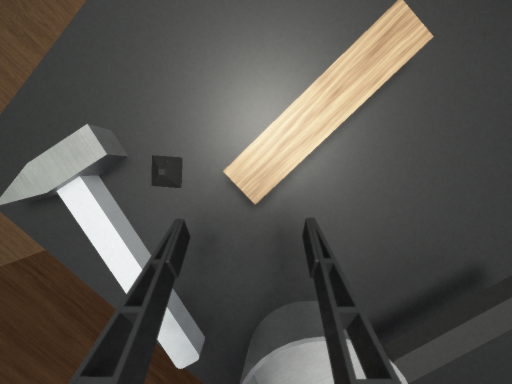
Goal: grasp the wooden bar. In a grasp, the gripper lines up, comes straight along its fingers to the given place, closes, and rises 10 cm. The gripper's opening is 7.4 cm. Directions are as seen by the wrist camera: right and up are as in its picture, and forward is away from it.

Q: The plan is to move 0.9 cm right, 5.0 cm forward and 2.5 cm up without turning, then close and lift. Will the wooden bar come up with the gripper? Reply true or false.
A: false

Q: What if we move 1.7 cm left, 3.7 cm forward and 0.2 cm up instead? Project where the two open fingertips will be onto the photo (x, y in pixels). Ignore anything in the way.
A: (181, 218) and (272, 217)

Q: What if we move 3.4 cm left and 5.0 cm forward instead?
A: (167, 218) and (252, 217)

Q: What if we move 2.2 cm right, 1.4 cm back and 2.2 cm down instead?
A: (218, 270) and (348, 270)
